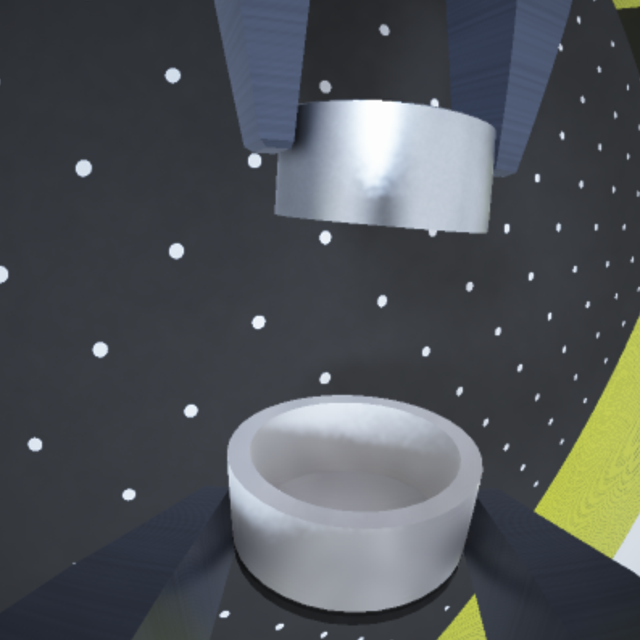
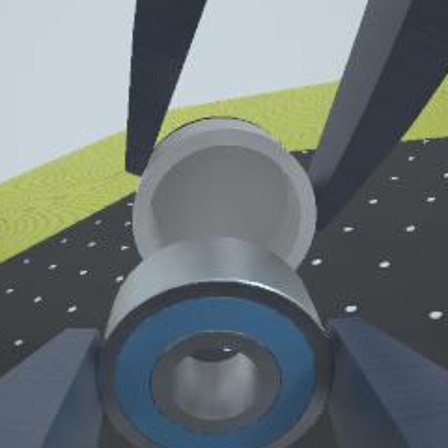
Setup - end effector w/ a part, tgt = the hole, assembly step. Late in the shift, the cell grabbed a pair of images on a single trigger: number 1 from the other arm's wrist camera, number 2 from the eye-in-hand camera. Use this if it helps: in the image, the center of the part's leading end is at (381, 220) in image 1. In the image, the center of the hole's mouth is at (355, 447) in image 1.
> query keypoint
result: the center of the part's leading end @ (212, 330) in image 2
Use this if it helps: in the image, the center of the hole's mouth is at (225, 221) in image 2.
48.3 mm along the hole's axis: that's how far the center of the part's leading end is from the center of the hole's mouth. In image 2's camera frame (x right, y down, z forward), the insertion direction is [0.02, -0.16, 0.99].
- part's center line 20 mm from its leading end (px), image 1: (387, 128)
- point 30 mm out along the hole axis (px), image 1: (365, 315)
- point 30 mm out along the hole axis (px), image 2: (235, 259)
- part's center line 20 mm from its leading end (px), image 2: (215, 381)
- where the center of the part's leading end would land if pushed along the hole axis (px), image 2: (203, 251)
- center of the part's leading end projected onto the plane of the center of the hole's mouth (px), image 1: (367, 423)

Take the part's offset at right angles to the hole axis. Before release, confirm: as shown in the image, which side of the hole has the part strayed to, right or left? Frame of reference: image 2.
Left

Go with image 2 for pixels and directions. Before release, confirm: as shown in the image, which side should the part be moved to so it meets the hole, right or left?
Right

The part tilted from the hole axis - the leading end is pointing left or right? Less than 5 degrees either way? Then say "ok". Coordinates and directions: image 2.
ok

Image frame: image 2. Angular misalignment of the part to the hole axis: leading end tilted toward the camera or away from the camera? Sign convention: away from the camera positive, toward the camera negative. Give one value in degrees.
0

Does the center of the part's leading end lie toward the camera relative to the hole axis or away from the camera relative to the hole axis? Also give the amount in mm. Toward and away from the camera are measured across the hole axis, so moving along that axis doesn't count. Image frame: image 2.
away, 8.5 mm

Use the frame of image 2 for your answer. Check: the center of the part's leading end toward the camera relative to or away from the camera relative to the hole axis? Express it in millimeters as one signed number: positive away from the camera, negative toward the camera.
8.5
